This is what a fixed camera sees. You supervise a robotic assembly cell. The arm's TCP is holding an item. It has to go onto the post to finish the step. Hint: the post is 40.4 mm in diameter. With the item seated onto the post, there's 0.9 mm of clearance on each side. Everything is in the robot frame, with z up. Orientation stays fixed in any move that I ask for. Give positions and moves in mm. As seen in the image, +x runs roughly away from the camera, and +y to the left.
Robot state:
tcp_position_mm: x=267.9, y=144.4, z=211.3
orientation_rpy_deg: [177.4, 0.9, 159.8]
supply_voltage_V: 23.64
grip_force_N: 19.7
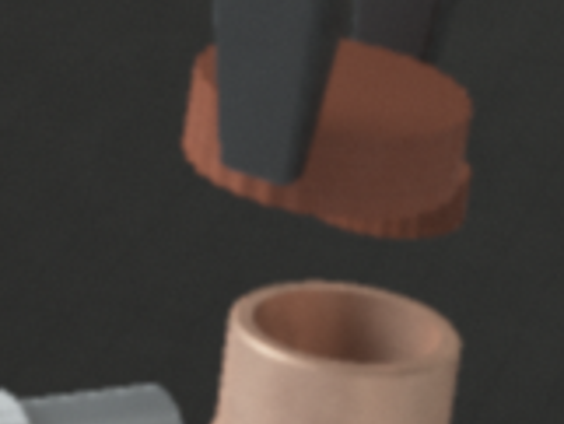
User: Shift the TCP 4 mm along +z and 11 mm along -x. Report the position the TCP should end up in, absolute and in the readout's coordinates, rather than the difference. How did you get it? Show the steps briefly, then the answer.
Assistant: Now at x=267.9, y=144.4, z=211.3
Move by x=-11.0, y=0.0, z=4.0
x: 267.9 - 11.0 = 256.9
y: 144.4 + 0.0 = 144.4
z: 211.3 + 4.0 = 215.3
Answer: x=256.9, y=144.4, z=215.3
